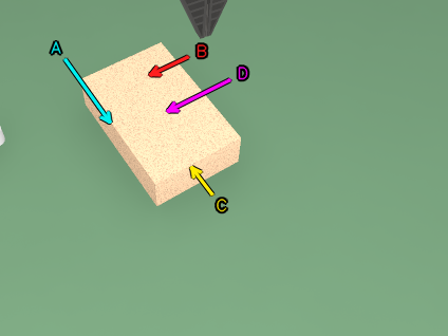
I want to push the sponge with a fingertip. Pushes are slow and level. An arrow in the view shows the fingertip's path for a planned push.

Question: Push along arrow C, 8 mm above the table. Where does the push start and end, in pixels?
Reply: From (212, 194) to (192, 167)

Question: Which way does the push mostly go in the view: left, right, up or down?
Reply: up

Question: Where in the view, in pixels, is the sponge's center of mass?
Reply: (159, 120)

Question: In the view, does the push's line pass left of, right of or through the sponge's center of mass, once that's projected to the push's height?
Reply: Through it

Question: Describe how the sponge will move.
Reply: It slides along with almost no turn.
